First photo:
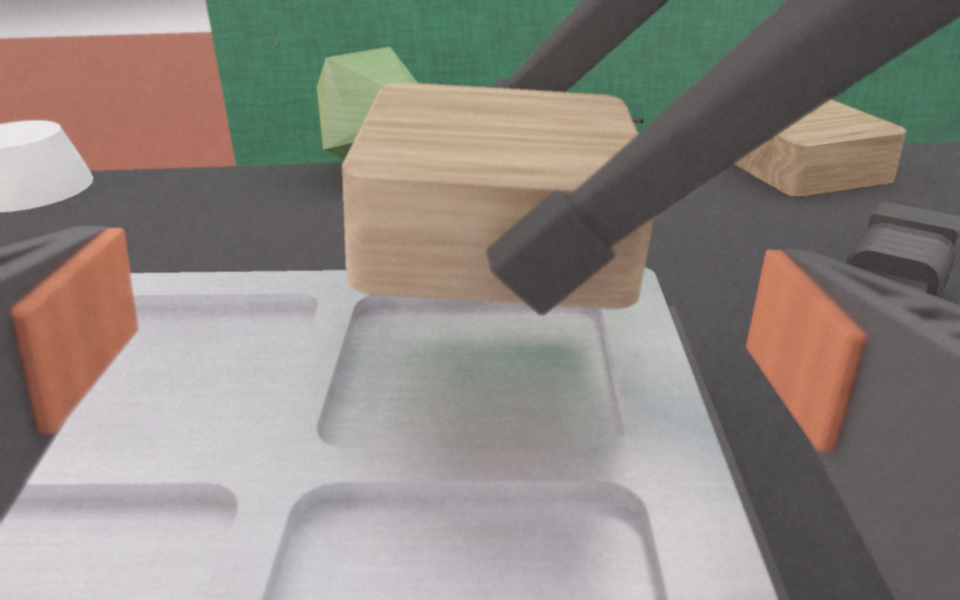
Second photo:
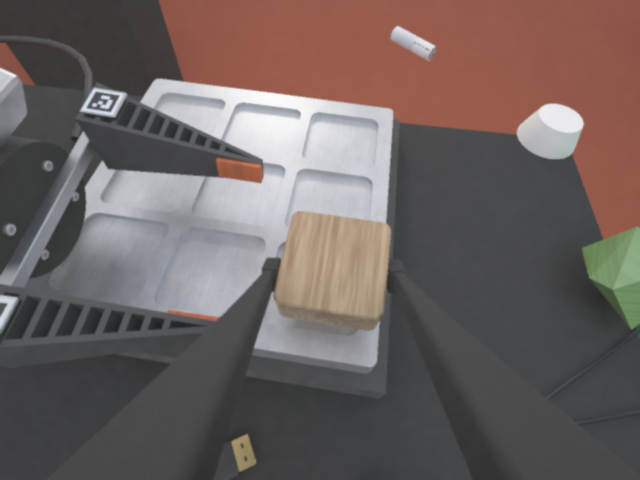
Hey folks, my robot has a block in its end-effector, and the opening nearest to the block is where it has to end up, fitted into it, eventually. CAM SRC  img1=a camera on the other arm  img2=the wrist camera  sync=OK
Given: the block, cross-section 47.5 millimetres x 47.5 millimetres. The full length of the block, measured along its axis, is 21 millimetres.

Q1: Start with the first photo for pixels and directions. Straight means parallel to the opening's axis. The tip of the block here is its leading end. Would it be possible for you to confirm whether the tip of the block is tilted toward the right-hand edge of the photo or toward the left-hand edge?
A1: It is tilted toward the left-hand edge.
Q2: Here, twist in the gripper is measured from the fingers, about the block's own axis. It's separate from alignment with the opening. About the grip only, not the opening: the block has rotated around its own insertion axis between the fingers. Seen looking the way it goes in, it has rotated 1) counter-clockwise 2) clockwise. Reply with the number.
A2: 2
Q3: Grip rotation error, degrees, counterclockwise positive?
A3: -8°
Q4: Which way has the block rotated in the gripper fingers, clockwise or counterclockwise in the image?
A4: Clockwise
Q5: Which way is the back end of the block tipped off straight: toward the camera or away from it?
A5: The back end is tipped toward the camera.
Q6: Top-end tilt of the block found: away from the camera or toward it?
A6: The top end is tilted 2° toward the camera.
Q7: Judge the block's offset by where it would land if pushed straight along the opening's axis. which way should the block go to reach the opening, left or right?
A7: left
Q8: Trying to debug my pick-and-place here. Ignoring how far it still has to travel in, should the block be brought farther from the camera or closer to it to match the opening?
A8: Closer
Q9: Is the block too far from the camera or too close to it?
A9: Too far from the camera, by 9 mm.
